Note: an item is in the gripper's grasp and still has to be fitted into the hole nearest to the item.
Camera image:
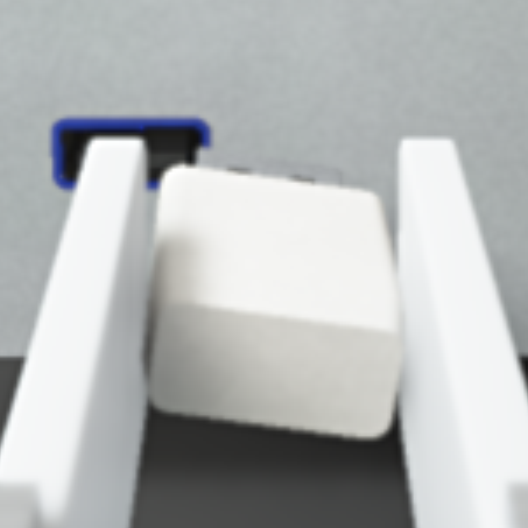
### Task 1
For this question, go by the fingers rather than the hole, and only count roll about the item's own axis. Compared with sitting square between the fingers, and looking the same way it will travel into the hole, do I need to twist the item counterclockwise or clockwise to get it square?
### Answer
counterclockwise
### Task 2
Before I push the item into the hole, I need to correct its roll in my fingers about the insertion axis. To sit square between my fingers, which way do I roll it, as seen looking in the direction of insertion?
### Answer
Counterclockwise
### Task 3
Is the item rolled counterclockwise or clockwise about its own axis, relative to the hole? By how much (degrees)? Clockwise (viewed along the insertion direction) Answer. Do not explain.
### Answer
clockwise, 9°
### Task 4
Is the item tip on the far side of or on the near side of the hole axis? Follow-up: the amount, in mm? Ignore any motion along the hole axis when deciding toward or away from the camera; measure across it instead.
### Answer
near side, 2 mm
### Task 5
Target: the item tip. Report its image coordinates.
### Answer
(265, 181)
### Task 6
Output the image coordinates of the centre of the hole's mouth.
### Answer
(131, 154)
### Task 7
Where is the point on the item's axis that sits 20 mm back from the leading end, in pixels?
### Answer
(269, 262)
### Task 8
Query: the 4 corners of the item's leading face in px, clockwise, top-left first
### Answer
(198, 146), (340, 166), (332, 216), (191, 197)
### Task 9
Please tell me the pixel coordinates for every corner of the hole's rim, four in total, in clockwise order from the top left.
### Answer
(59, 126), (202, 126), (202, 181), (61, 181)
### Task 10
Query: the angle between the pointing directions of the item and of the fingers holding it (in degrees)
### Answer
1°
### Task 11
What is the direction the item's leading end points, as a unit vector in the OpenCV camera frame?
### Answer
[-0.02, -0.33, 0.94]
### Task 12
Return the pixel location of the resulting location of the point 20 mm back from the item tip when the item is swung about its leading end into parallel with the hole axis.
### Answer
(266, 262)
